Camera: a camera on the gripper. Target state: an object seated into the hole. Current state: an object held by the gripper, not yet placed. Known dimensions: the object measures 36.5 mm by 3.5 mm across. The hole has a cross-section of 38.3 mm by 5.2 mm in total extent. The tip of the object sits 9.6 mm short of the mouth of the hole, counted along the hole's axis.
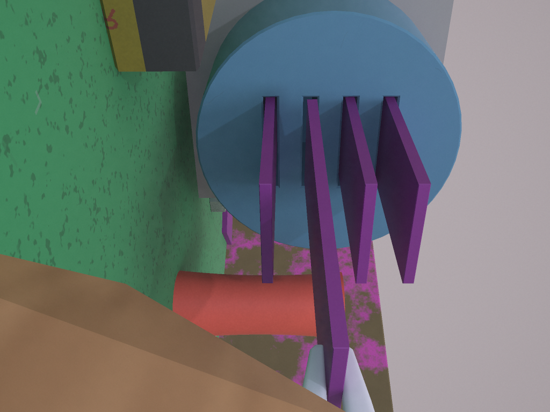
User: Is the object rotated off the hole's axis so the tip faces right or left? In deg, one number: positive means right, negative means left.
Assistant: -1
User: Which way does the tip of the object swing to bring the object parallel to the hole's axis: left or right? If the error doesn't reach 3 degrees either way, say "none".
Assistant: none
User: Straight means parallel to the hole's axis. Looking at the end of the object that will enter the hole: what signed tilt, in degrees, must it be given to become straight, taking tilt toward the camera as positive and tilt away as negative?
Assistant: -9°
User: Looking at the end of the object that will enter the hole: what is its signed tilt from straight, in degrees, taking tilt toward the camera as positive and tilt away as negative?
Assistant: 9°
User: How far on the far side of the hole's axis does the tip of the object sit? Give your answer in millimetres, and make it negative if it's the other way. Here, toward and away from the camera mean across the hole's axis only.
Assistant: -5.6
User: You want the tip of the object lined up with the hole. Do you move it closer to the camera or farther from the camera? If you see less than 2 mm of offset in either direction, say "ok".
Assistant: Farther
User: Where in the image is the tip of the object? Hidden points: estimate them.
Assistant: (310, 142)
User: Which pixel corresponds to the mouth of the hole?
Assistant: (309, 144)
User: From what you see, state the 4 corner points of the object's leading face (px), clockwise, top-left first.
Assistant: (307, 99), (317, 98), (313, 181), (304, 181)
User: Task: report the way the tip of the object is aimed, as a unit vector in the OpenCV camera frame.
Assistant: [-0.01, -0.67, 0.74]
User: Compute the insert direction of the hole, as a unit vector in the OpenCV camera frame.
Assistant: [0.02, -0.56, 0.83]
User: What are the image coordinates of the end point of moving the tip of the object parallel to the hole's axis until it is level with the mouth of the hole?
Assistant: (309, 131)
